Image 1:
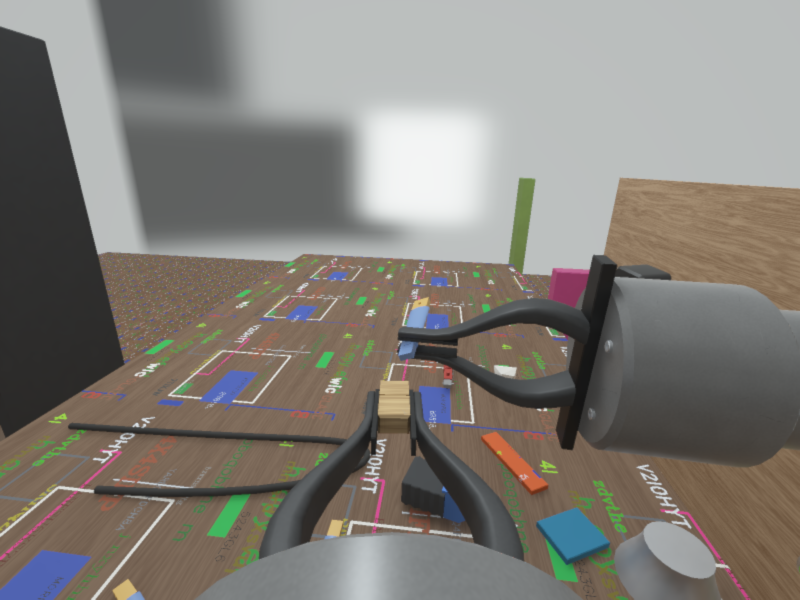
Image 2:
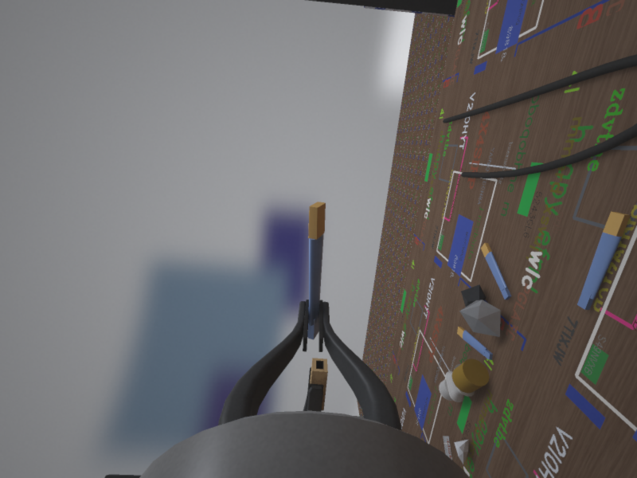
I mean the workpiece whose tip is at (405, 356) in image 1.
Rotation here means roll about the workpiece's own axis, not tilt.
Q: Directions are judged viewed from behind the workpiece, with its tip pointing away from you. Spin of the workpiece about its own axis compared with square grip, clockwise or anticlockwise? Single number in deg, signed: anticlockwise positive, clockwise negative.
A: -22
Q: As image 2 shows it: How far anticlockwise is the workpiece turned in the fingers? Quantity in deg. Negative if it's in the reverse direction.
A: -22
